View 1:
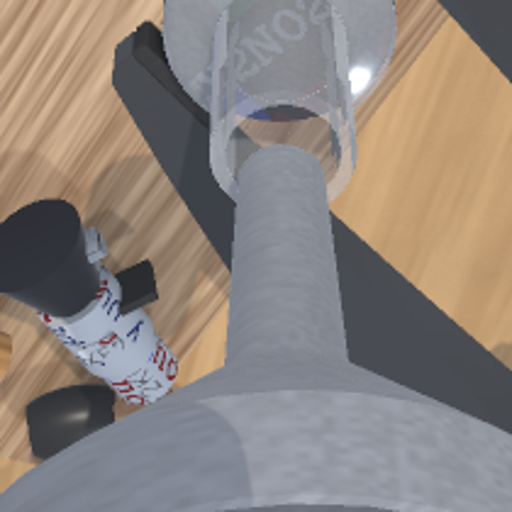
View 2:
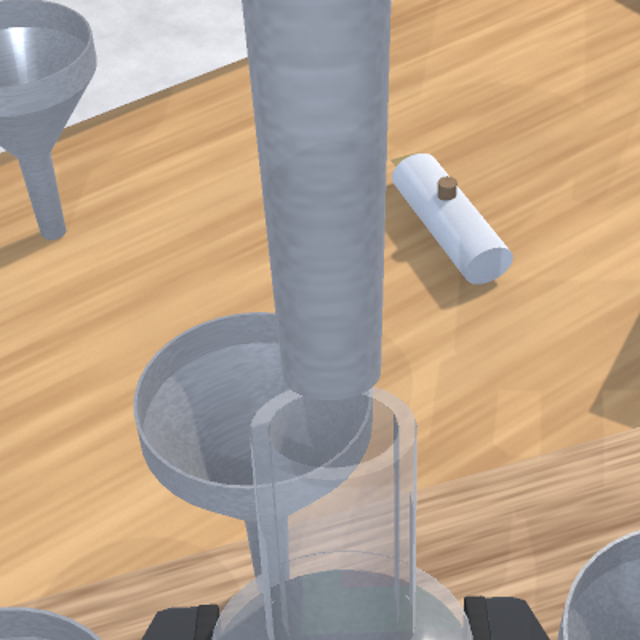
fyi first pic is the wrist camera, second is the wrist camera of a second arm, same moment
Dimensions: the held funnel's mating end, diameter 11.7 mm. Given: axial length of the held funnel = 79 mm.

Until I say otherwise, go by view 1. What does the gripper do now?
It's lined up and straight, so slide it straight in.
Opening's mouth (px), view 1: [283, 154]
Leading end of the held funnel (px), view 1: [281, 181]
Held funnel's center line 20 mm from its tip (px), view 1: [284, 291]
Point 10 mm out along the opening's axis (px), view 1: [285, 204]
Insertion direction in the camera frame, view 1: [-0.05, -0.55, 0.84]
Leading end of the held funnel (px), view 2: [331, 372]
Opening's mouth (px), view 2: [333, 427]
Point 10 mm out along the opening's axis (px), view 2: [329, 339]
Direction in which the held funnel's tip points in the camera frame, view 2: [0.02, 0.83, 0.55]
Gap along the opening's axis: 6.1 mm
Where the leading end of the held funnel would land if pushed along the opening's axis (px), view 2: [333, 424]
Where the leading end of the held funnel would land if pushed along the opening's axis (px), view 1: [280, 151]
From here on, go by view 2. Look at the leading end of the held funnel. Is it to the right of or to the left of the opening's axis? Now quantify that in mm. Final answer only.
0.0 mm
